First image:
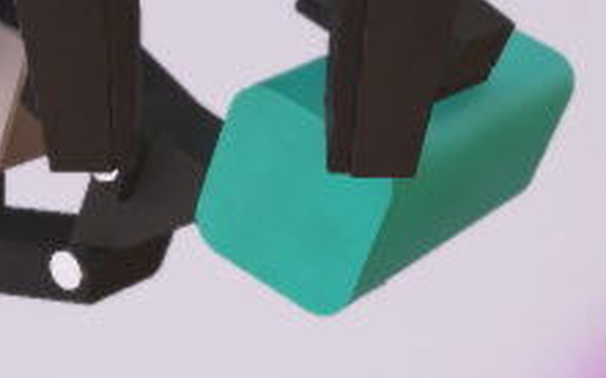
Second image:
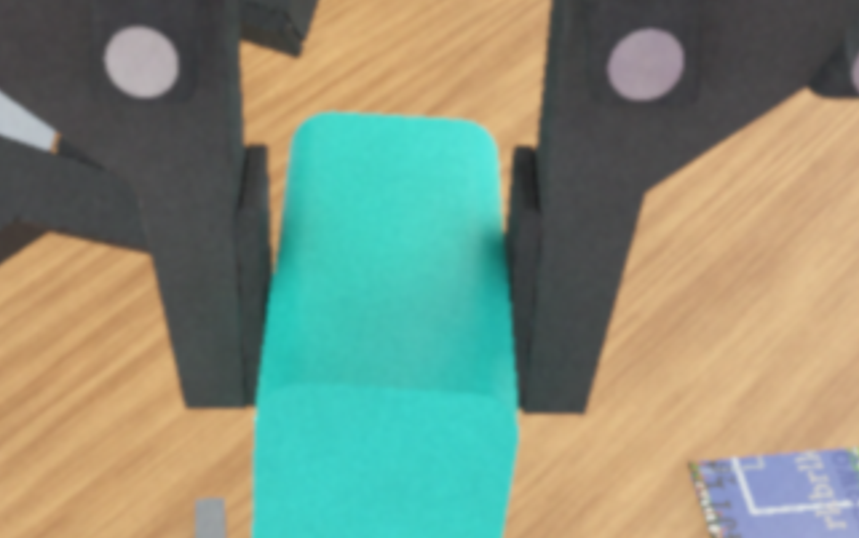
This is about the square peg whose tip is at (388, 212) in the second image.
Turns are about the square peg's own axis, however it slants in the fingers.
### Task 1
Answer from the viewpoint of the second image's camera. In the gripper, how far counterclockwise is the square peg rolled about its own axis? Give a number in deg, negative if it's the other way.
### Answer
-3.1
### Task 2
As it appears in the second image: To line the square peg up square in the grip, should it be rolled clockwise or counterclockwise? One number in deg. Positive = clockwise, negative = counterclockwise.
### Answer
-3.1
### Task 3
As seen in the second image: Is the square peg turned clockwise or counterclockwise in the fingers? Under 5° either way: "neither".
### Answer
neither
